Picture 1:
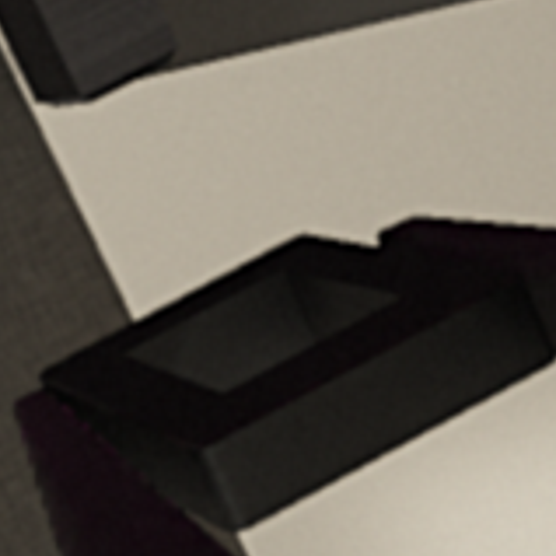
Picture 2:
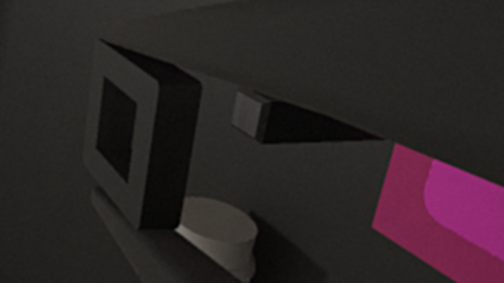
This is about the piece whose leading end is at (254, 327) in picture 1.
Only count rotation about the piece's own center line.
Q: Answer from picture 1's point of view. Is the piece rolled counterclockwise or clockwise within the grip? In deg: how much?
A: 8.3 degrees counterclockwise
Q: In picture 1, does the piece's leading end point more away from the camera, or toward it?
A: Toward
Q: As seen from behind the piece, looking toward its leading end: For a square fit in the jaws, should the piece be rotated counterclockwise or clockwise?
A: Counterclockwise
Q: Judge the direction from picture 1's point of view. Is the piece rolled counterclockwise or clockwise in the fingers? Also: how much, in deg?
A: 8.3 degrees counterclockwise
